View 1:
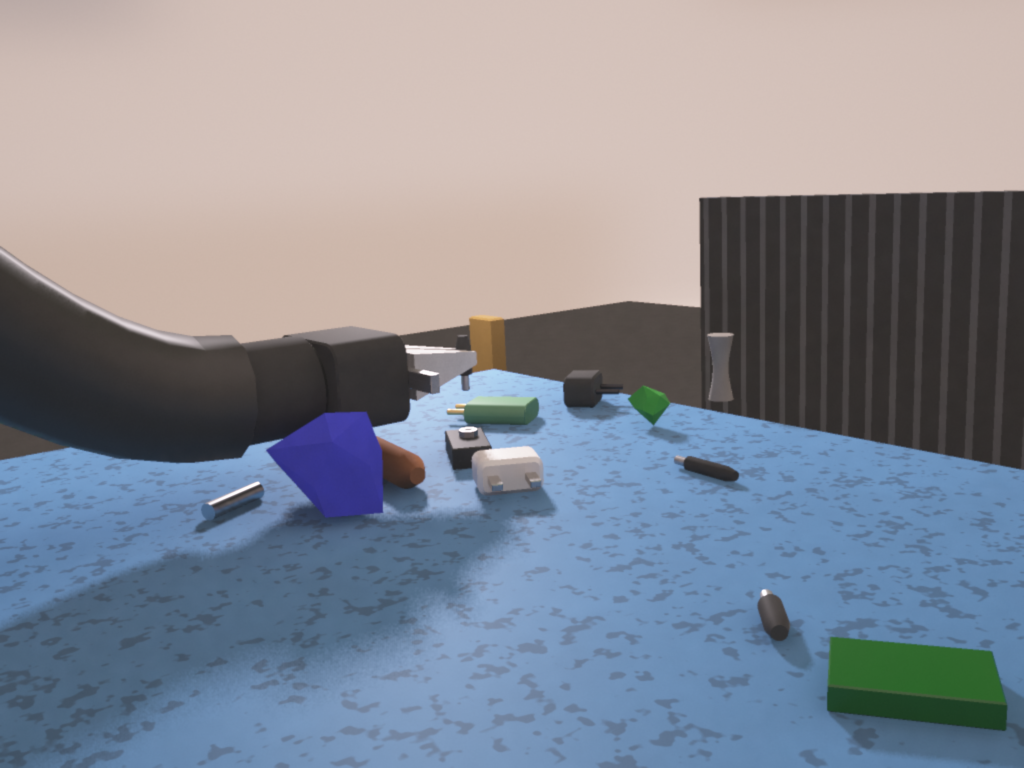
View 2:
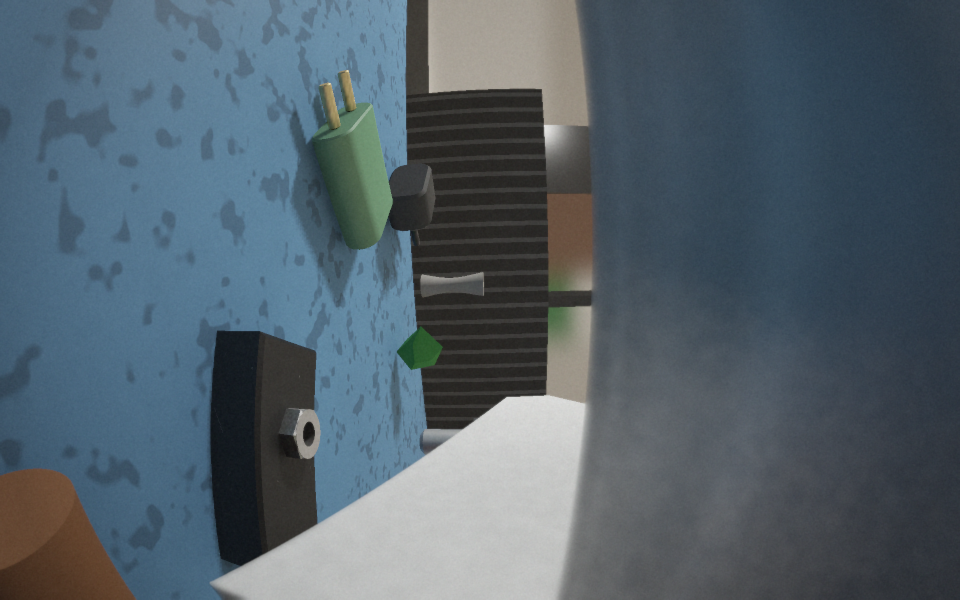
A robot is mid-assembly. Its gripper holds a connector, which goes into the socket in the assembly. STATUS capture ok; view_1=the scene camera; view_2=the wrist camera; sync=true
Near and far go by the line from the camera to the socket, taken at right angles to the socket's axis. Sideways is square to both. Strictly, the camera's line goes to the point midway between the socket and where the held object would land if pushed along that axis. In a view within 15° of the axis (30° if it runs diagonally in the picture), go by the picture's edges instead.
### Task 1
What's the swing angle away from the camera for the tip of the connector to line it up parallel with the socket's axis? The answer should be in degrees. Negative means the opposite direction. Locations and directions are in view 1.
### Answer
0
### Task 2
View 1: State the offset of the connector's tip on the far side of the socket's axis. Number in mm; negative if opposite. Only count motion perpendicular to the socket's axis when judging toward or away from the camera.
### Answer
0
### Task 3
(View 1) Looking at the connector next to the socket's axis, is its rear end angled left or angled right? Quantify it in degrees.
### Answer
0 degrees
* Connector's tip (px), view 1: (465, 390)
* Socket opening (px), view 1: (468, 429)
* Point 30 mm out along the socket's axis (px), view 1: (465, 385)
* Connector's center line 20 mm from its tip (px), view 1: (464, 360)
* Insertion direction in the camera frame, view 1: [0.05, 0.98, 0.19]
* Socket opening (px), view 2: (308, 434)
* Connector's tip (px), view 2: (421, 441)
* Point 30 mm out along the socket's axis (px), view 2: (438, 442)
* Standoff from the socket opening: 26 mm
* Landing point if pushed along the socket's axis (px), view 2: (308, 433)
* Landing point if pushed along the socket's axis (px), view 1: (468, 429)
